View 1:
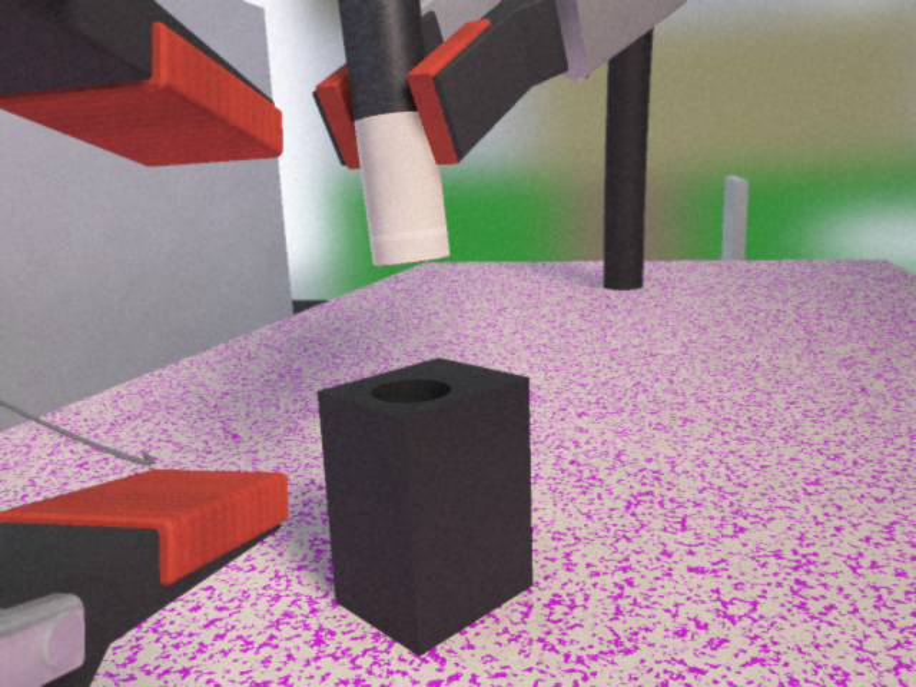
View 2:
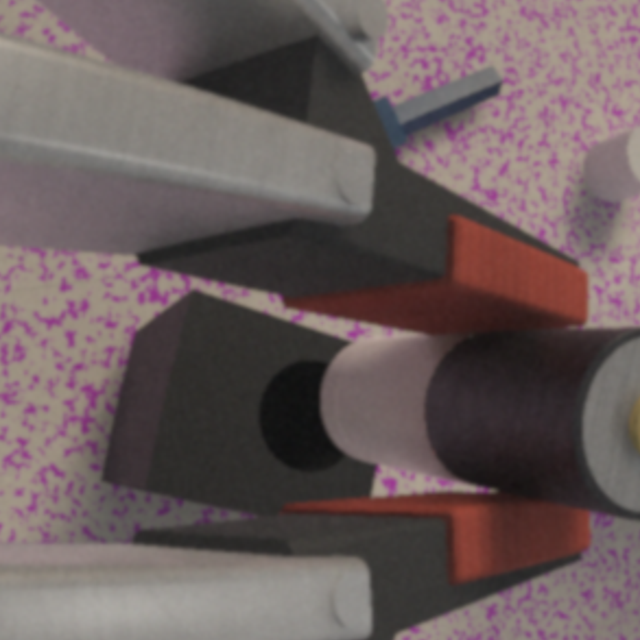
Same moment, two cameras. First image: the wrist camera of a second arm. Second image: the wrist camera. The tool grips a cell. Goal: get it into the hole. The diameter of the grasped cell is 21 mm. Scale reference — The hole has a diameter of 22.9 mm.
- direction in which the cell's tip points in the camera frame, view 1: [0.12, 0.98, 0.18]
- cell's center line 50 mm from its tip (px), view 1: (387, 69)
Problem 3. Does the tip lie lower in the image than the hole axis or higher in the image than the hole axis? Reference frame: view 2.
higher
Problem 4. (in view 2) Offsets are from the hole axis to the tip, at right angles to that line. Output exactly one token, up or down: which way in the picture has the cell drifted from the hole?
up
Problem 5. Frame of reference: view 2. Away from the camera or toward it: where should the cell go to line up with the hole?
Away from it
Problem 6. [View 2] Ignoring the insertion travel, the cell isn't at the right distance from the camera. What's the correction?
Move it farther from the camera.
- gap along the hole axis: 36.7 mm
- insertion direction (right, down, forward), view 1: [0.05, 0.97, 0.23]
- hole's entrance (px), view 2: (310, 416)
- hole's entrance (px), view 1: (411, 390)
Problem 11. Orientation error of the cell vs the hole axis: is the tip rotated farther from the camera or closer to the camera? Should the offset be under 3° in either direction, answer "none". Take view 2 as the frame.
none
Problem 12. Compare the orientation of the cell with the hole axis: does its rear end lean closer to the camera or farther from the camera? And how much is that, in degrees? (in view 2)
closer, 1°
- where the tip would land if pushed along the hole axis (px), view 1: (418, 389)
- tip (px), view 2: (376, 399)
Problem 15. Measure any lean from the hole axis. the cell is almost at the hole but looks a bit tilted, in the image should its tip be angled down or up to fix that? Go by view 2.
its tip should be angled down.
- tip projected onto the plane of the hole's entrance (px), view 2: (302, 409)
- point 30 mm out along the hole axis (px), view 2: (369, 409)
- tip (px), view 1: (411, 260)
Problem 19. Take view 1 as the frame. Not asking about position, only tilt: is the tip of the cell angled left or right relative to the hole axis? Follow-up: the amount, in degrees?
right, 4°
